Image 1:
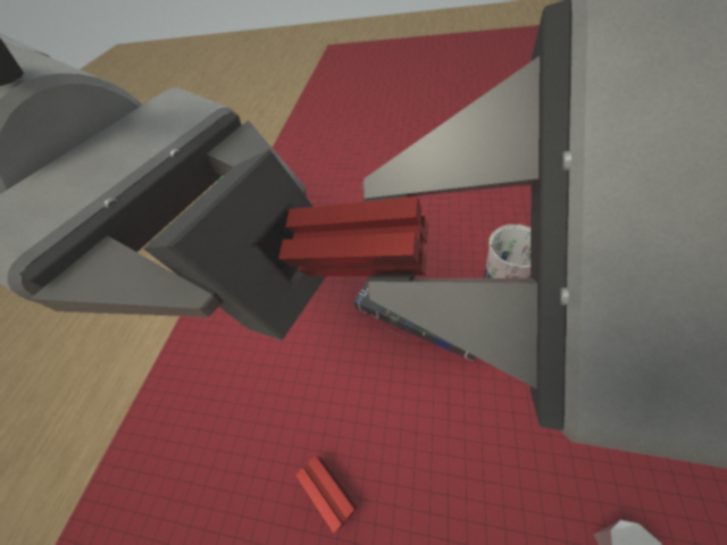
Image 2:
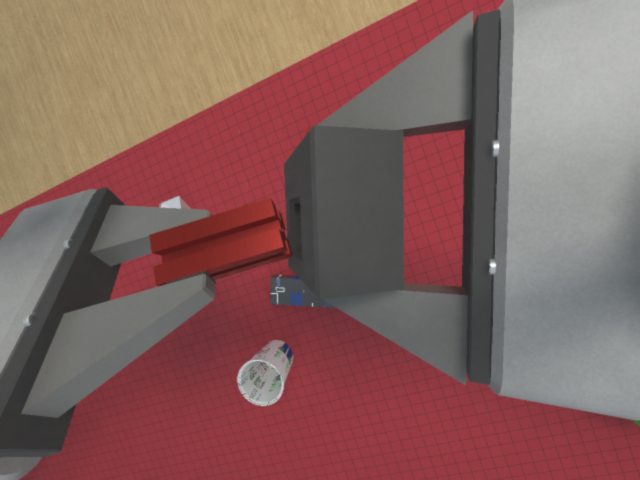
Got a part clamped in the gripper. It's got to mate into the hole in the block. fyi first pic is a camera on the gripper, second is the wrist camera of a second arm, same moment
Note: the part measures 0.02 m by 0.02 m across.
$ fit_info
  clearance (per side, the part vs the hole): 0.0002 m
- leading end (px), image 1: (299, 244)
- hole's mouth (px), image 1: (291, 244)
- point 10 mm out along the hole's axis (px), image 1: (306, 244)
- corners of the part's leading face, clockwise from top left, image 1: (289, 209), (316, 232), (308, 276), (278, 258)
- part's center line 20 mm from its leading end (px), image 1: (344, 242)
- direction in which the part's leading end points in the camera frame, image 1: [-0.93, 0.01, 0.38]
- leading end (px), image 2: (282, 228)
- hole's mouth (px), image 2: (295, 228)
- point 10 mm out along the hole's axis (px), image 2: (270, 229)
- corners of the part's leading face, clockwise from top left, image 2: (270, 197), (281, 214), (293, 256), (283, 246)
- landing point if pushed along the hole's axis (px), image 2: (294, 228)
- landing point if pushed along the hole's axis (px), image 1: (291, 244)
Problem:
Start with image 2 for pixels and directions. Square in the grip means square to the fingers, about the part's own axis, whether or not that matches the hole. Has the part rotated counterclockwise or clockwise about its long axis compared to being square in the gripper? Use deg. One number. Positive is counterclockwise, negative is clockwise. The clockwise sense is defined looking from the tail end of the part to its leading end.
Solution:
-25.6
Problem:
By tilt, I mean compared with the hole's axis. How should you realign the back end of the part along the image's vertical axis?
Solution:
Tilt it up
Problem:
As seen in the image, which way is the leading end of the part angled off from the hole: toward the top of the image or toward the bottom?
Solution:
top
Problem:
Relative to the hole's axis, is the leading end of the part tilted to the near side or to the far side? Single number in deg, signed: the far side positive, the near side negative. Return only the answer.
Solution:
-15.4
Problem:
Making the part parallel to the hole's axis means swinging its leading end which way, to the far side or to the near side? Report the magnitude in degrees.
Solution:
15.4 degrees to the far side
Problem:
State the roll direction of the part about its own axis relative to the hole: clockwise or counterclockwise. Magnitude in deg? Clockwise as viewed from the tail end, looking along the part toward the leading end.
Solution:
21.7 degrees counterclockwise
